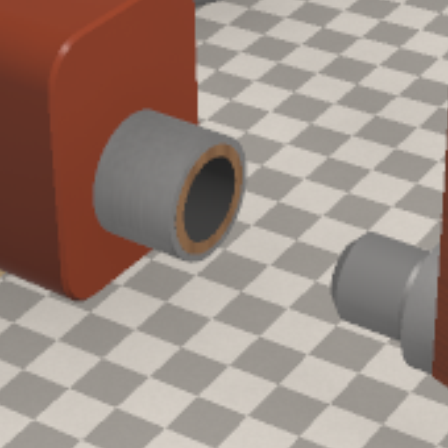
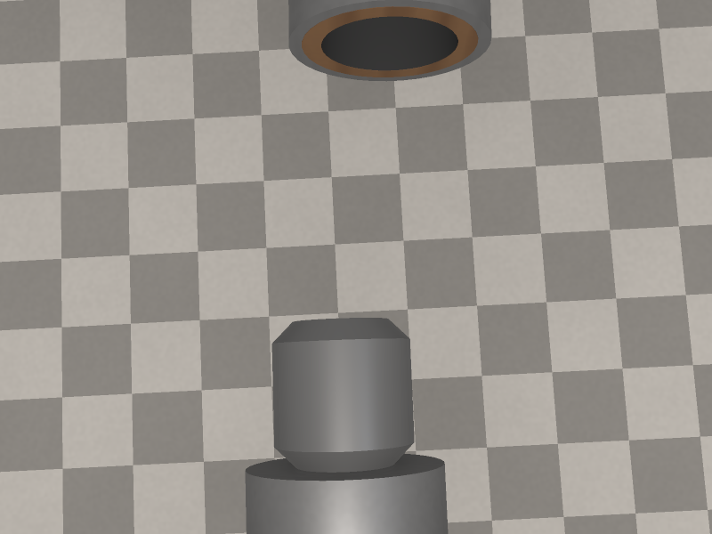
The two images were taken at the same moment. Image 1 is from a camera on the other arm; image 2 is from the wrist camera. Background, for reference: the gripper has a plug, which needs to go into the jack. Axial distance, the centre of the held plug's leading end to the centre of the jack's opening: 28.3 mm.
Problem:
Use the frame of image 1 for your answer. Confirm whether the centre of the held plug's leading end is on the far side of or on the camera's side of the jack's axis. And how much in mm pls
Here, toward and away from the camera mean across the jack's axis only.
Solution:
Camera's side, 4 mm
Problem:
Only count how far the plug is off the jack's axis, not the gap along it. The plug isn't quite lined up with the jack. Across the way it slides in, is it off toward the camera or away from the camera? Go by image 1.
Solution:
toward
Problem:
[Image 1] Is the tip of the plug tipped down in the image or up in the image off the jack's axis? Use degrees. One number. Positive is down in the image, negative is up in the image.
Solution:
1
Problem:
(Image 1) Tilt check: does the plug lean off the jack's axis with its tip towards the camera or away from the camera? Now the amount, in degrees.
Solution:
Towards, 1°
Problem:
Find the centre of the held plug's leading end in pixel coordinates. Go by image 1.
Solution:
(347, 272)
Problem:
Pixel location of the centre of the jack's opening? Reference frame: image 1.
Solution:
(209, 199)
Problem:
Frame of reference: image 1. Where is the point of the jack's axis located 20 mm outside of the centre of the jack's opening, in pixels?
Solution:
(318, 238)
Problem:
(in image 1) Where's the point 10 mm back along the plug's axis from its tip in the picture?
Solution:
(408, 293)
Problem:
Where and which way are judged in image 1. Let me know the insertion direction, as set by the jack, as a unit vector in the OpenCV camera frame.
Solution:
[-0.78, -0.24, 0.57]
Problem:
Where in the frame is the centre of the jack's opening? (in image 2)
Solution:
(389, 45)
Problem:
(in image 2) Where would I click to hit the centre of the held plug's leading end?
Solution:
(340, 320)
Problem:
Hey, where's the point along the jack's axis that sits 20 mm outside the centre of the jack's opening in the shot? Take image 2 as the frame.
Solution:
(392, 236)
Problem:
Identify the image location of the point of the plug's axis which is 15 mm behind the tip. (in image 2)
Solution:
(345, 475)
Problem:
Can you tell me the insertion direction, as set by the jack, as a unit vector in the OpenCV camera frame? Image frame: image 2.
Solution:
[-0.01, -0.99, 0.12]
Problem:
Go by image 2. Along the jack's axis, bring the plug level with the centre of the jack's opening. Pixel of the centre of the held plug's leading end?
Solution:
(337, 46)
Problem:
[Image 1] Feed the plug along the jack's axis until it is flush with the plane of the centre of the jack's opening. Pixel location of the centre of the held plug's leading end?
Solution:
(189, 214)
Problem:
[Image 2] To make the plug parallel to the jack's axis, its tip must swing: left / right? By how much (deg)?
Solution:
Right, 1°
